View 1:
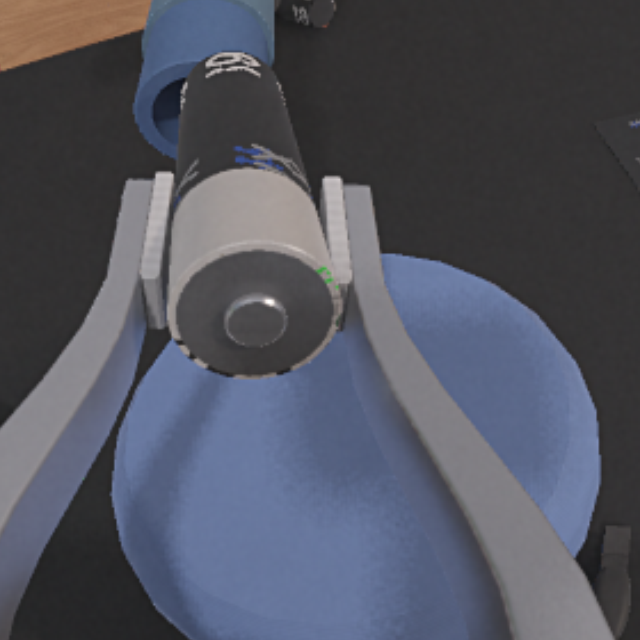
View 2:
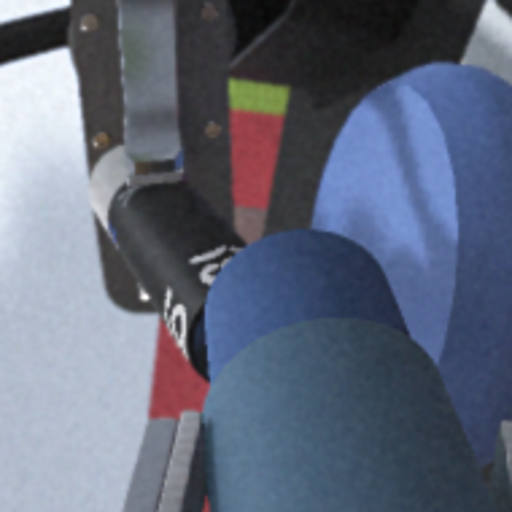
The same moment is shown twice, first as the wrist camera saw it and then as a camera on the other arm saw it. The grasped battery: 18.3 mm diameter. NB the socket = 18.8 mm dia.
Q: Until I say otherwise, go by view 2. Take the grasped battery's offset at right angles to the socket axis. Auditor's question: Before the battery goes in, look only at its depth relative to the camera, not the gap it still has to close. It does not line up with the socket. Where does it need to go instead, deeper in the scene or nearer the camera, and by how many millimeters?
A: Nearer the camera, 5.1 mm
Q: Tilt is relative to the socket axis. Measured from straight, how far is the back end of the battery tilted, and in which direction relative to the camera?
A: 1.9°, away from the camera
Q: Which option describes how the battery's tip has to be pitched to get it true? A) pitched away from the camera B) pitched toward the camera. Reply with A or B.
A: A
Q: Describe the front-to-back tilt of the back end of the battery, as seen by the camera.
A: Leaning away from the camera
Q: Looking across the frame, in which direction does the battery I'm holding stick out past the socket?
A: To the left.
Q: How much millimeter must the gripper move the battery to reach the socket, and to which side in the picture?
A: 7.7 mm to the right
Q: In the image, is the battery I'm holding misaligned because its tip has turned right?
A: Yes
